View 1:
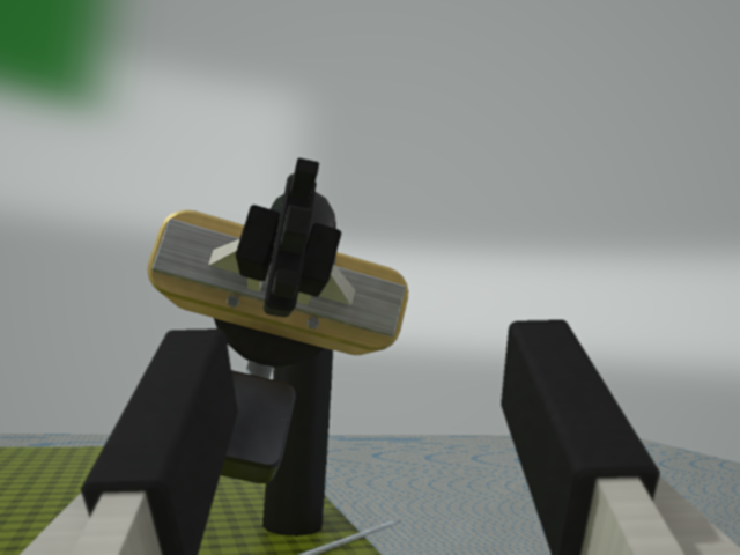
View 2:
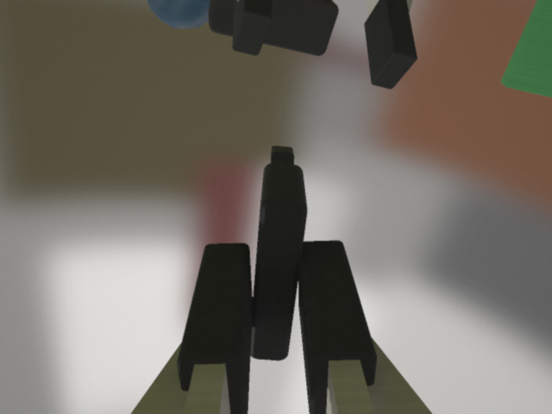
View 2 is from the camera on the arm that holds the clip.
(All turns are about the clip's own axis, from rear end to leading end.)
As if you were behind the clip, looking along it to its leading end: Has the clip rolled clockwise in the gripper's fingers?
yes
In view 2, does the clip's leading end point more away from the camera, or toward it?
away
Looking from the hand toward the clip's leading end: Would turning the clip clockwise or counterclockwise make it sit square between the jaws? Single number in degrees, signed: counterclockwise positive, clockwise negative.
+6
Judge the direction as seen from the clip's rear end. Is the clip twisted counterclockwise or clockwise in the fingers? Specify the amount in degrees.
clockwise, 6°
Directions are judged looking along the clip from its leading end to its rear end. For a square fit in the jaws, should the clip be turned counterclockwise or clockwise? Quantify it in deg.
clockwise, 6°
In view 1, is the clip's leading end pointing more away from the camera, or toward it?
toward
